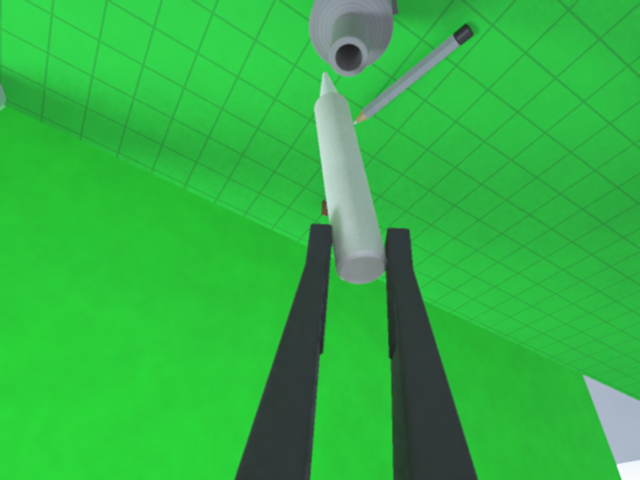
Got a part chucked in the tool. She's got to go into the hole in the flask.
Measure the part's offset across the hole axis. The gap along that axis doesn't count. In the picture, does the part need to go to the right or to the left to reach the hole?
It needs to go to the right.
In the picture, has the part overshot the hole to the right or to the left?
It has overshot to the left.
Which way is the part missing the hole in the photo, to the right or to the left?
It's missing it to the left.
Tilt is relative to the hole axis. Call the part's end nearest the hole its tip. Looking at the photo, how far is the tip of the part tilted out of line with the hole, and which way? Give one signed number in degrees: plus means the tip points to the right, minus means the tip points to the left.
-9°
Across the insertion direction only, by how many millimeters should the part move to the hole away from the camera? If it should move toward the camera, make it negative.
-4.1 mm
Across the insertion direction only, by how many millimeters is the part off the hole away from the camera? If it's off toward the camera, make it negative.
+4.1 mm
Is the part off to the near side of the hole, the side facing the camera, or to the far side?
far
